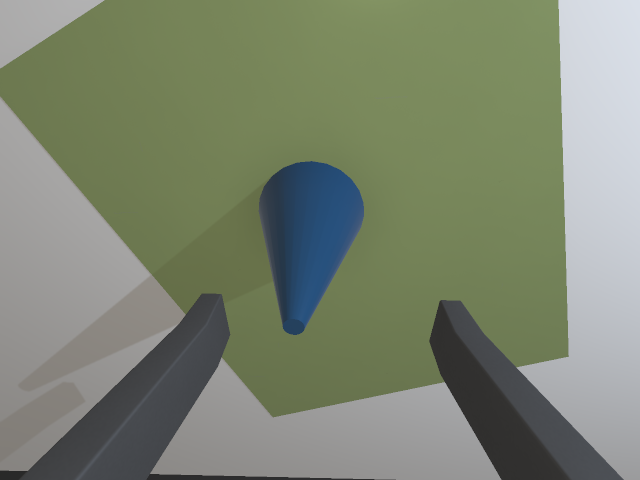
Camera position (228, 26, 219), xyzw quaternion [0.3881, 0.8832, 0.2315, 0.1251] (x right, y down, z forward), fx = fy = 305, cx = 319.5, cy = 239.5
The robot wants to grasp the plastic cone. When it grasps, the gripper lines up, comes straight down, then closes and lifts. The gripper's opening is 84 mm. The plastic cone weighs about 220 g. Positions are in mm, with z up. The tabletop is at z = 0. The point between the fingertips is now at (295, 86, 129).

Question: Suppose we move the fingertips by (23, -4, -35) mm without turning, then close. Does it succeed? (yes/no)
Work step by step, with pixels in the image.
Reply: Open fingertips: (217, 286) and (375, 291)
Their height above the table: 93 mm
Way in: clear.
The fingers overlap it by 27 mm from their tips.
Width at the pads: 26 mm
Once gripped, the pads press on it about 15° from head-on.
Weight: about 220 g
Center of mass: (307, 234), 0 mm horizontally from the middle of where it's gripped
The pads can hold that.
Answer: yes
